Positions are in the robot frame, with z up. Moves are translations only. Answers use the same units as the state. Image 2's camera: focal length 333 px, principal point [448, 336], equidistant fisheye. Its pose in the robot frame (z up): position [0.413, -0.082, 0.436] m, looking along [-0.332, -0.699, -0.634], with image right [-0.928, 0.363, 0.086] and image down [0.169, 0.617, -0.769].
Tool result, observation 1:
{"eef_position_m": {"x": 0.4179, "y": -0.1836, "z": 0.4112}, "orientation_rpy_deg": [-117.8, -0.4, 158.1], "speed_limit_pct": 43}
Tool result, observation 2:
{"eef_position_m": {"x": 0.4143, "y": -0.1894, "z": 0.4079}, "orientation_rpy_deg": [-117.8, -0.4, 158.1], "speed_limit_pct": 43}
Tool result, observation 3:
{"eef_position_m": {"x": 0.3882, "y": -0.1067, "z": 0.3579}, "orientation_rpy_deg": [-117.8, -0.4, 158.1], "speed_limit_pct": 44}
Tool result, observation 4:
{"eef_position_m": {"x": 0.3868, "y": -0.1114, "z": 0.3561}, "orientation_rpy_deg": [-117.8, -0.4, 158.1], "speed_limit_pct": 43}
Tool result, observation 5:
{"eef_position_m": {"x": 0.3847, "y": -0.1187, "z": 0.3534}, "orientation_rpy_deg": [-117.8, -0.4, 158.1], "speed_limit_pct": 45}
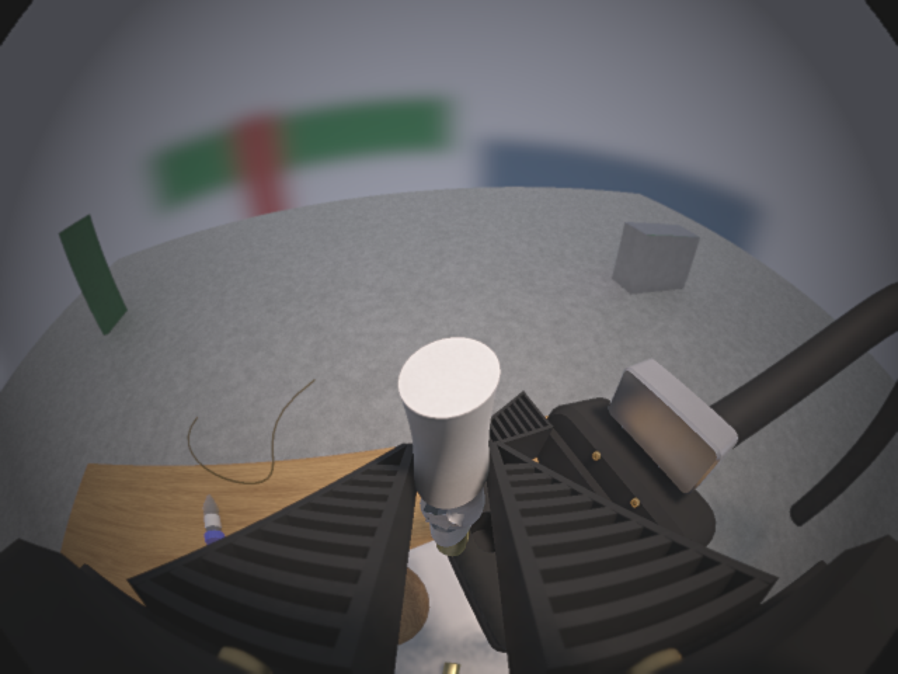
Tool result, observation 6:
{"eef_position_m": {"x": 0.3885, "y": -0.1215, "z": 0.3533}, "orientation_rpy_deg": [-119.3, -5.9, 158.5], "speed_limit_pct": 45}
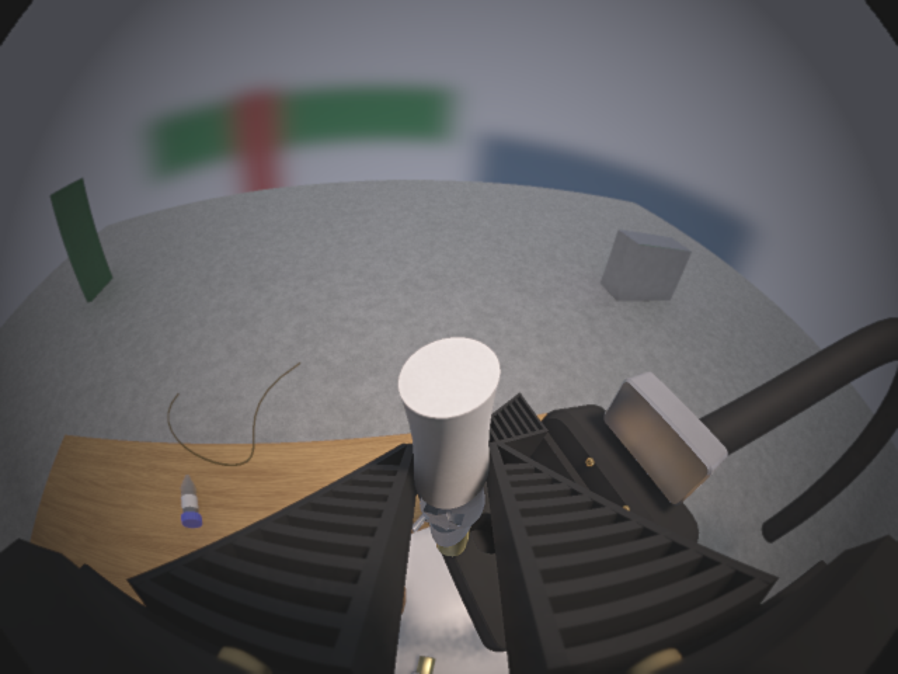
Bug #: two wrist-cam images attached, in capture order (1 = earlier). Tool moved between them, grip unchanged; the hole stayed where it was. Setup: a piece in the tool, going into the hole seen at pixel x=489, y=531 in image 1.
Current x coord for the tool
0.3885 m
